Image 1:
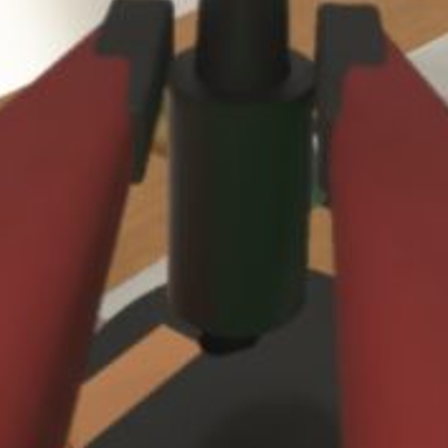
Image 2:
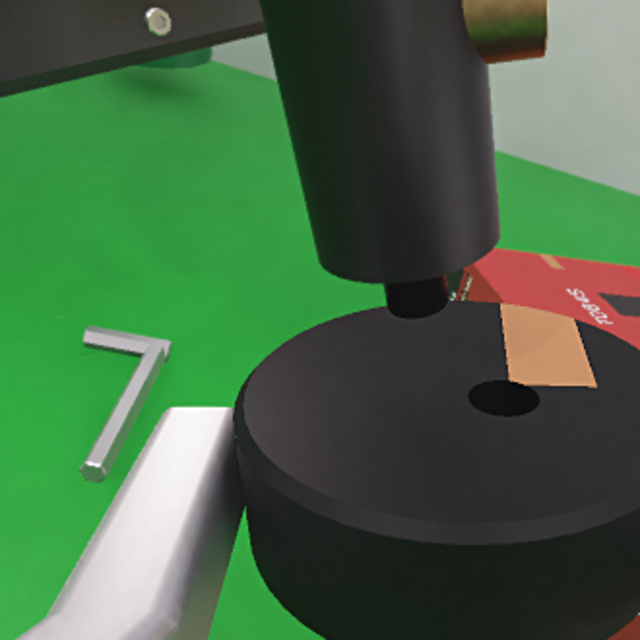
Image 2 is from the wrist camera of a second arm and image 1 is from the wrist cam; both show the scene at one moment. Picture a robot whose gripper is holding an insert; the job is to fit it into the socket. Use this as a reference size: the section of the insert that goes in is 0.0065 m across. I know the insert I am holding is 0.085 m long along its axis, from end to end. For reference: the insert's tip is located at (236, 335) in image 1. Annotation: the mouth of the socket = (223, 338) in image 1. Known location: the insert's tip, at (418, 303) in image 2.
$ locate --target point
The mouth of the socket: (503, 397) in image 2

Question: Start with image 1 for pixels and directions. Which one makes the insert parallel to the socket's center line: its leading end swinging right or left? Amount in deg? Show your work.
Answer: Leading end at (236, 335)
30 mm back along its center line: (240, 136)
If it were straight, that would be at (201, 137)
The difference has a component of 38.9 px right
At about 8.07 px/mm, that's 38.9 / 8.07 = 4.8 mm
Its back end leans asin(4.8 / 30) = 9° that way, so its leading end points left
Answer: Right, 9°
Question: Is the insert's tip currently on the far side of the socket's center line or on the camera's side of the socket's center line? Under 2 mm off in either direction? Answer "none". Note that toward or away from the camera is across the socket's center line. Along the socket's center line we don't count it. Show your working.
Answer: Image 1: leading end at (236, 335), socket at (223, 338)
Image 2: leading end at (418, 303), socket at (503, 397)
Let g be the gap along the axis, d the offset away from image 1's camera, and s the offset to the right in image 1
s ≈ 1.8 mm
In image 1 it looks 0.0 mm out along the axis: 0.79 g + 0.62 d = 0.0
In image 2 it looks 9.2 mm out along the axis: 0.86 g - 0.28 d - 0.42 s = 9.2
Solving: g = 8.2 mm, d = -10.4 mm
Answer: Camera's side
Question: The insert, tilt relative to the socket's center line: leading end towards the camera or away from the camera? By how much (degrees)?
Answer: Away, 2°
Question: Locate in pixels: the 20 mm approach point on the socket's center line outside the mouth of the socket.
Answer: (201, 220)
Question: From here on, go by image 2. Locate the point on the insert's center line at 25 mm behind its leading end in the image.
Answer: (379, 48)
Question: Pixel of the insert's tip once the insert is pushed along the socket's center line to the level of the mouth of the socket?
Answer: (418, 372)
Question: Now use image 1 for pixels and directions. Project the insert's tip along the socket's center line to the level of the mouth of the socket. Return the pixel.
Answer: (244, 384)
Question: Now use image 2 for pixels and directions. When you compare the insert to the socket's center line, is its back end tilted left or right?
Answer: Left
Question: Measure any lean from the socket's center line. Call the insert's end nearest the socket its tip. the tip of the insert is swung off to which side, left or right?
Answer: right
